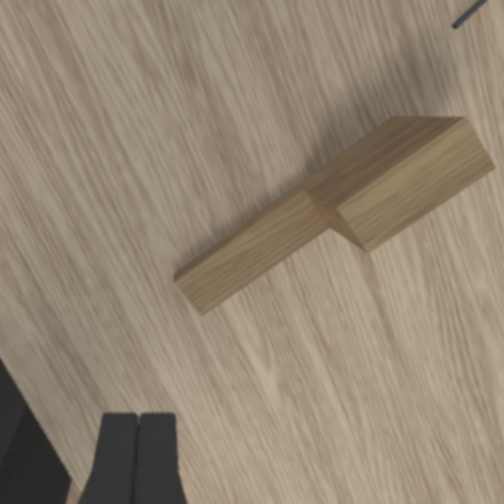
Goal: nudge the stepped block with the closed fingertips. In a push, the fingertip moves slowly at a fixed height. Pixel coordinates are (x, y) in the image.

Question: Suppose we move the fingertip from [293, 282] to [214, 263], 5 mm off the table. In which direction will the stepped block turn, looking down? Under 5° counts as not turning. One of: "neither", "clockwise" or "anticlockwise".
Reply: clockwise
